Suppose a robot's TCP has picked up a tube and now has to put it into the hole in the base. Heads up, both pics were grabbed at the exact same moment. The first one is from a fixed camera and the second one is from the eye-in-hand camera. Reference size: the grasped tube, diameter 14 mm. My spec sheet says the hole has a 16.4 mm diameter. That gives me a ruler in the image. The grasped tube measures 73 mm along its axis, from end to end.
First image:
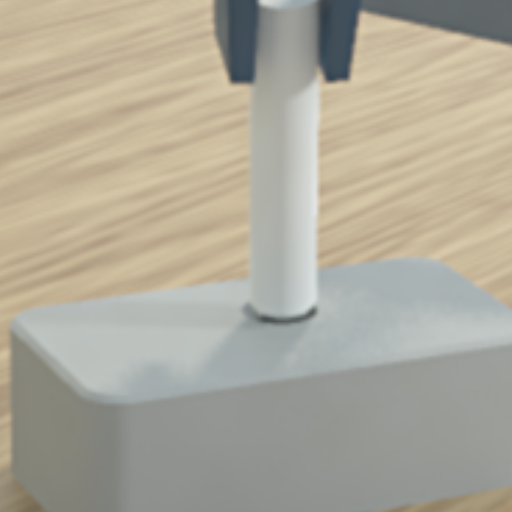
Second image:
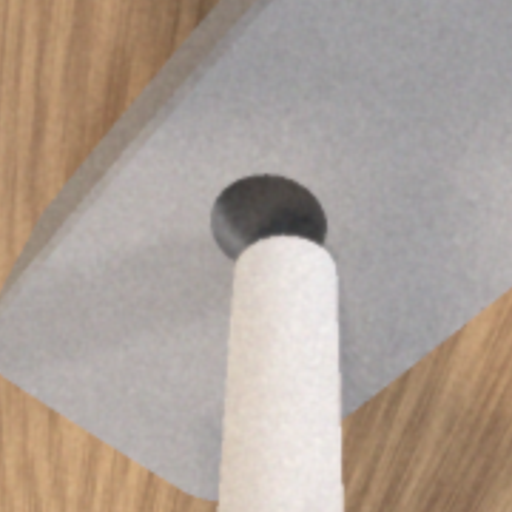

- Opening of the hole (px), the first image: (279, 310)
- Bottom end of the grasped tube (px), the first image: (282, 302)
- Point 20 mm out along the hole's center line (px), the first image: (281, 222)
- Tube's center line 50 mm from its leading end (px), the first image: (283, 94)
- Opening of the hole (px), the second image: (268, 225)
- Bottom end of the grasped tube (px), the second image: (285, 268)
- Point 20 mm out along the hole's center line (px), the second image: (251, 312)
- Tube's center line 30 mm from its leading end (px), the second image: (281, 449)
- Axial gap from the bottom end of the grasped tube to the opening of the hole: 0.0037 m
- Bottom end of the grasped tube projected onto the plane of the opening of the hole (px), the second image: (287, 253)
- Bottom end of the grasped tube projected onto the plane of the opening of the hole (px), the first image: (281, 318)
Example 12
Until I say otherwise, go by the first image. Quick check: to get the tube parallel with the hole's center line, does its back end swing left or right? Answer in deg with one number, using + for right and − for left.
1
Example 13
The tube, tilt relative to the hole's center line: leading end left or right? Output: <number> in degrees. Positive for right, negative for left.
1
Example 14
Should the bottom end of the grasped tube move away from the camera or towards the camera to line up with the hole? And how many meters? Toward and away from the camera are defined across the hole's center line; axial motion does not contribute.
Away, 0.0053 m
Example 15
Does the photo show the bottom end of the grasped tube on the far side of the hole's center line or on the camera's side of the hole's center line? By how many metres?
Camera's side, 0.0053 m
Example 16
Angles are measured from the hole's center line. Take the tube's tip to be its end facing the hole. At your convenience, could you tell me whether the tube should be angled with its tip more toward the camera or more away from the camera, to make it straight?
Toward
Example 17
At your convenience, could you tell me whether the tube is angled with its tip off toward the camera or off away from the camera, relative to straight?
Away
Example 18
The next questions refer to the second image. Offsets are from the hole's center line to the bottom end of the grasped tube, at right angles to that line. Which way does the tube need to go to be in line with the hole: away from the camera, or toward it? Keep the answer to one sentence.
It needs to go toward the camera.
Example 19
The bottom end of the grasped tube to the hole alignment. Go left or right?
Left
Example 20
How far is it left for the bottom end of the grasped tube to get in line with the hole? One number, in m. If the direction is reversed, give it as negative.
0.0033
